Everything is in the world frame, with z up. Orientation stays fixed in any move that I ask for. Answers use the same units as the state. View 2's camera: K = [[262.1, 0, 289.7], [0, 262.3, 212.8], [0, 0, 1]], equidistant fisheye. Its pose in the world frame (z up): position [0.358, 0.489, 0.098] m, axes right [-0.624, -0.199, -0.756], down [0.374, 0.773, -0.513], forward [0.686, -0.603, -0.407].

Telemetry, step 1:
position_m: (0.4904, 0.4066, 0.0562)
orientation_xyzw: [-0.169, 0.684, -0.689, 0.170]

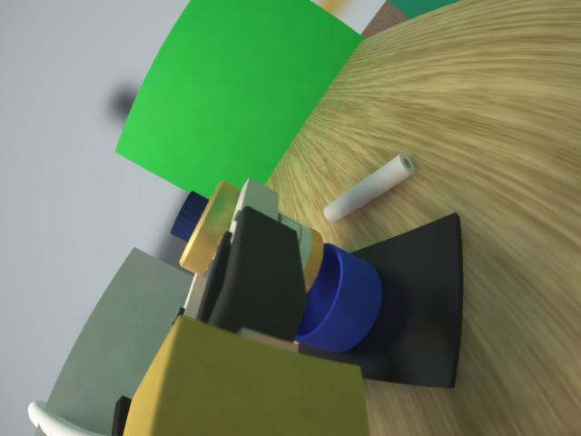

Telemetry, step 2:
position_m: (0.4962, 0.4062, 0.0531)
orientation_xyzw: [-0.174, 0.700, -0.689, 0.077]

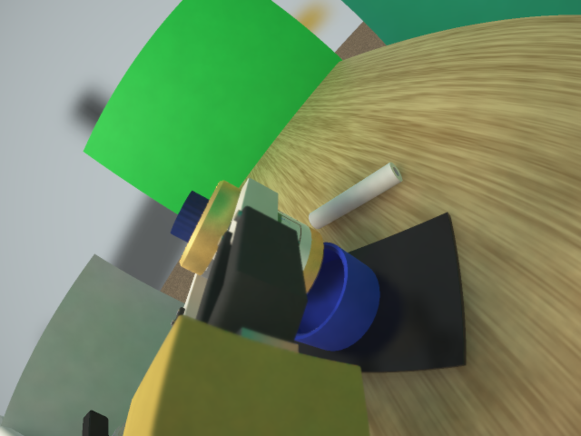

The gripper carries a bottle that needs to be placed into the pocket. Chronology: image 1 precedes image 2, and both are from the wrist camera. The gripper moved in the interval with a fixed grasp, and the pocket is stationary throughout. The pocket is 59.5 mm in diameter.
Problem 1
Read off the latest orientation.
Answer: [-0.174, 0.700, -0.689, 0.077]
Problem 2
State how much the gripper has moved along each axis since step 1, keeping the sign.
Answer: (0.0058, -0.0004, -0.0031)
